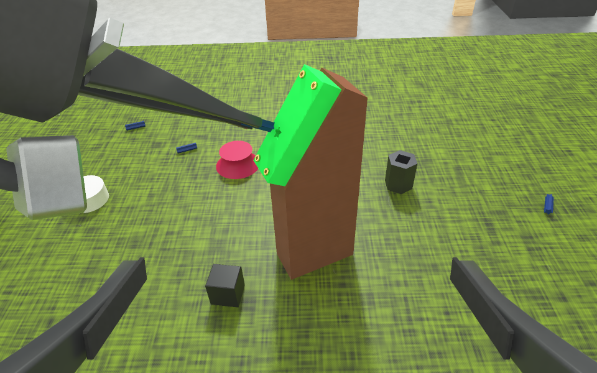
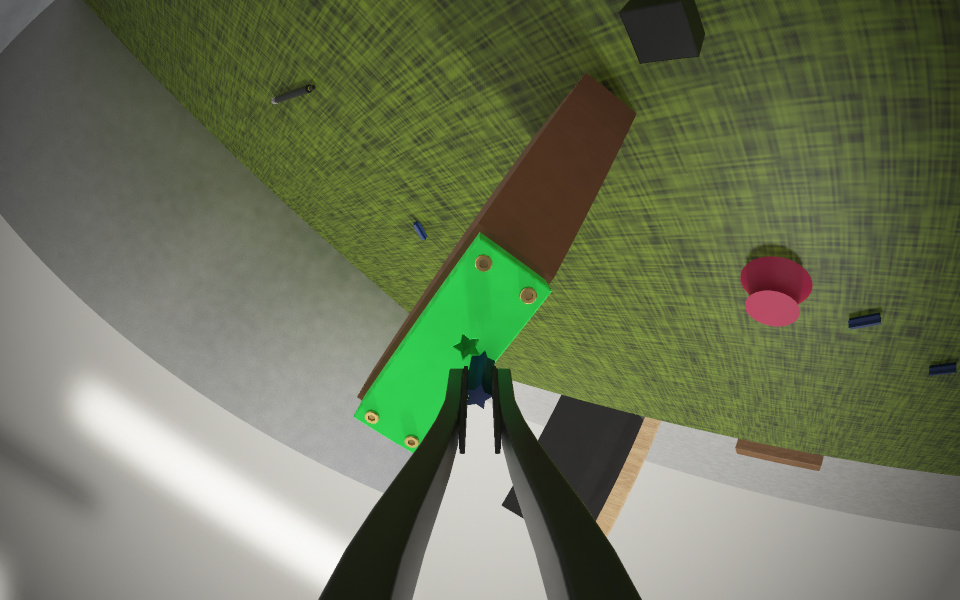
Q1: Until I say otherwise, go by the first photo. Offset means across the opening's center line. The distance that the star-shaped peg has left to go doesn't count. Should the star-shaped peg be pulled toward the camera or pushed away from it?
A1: pulled
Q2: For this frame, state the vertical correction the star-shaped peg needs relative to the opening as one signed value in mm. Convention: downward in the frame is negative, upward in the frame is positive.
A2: -3.0 mm
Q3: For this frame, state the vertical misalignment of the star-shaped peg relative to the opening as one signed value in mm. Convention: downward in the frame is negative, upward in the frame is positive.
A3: +3.0 mm
